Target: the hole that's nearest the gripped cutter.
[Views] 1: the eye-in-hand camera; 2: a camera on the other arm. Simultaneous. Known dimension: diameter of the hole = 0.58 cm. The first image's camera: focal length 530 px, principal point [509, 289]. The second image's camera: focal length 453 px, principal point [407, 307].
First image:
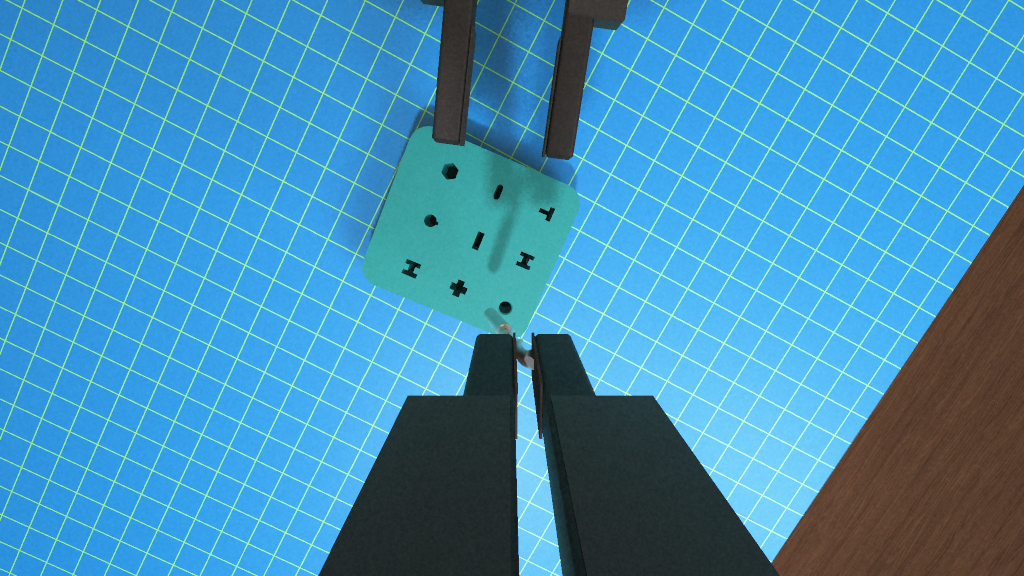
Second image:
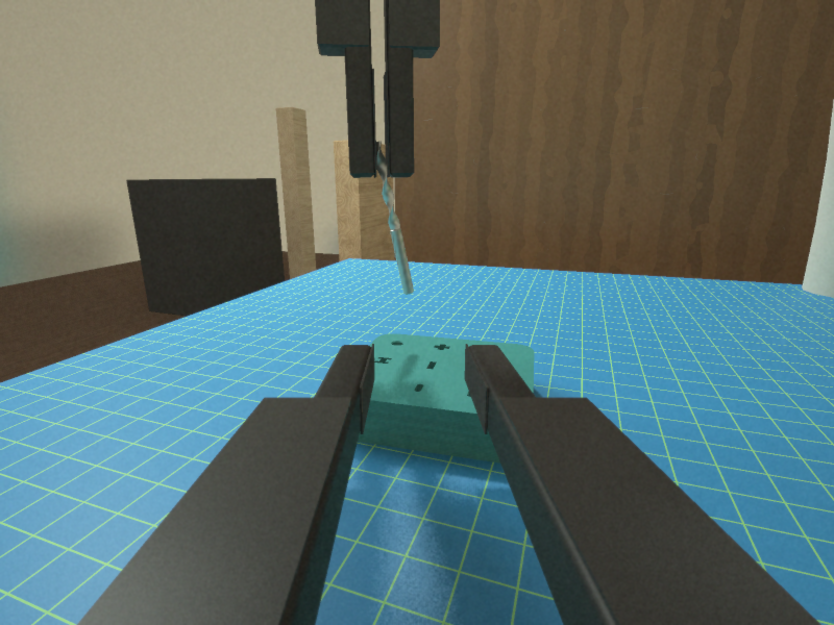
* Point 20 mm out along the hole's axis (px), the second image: [396, 305]
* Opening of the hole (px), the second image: [397, 343]
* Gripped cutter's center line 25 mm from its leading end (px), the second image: [398, 244]
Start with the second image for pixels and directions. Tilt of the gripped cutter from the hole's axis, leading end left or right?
Right
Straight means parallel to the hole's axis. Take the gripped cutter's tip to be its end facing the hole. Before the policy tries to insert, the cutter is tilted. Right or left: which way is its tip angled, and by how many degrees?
Right, 11 degrees
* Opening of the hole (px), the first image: [505, 307]
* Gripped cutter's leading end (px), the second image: [409, 293]
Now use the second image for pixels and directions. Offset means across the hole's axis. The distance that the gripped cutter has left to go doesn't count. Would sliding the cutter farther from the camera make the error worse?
No
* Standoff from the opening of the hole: 27 mm
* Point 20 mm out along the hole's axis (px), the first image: [504, 316]
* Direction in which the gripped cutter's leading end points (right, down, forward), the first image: [-0.19, -0.14, 0.97]
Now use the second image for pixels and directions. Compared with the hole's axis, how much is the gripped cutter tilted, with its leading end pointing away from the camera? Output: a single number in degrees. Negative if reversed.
2
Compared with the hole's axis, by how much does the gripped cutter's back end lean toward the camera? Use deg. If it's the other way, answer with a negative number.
2
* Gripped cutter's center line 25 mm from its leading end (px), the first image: [501, 327]
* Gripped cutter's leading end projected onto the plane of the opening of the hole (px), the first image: [492, 302]
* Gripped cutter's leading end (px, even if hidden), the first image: [490, 314]
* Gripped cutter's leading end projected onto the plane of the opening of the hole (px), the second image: [409, 344]
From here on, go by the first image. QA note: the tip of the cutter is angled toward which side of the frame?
Left
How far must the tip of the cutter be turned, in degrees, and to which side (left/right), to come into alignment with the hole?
11 degrees, right
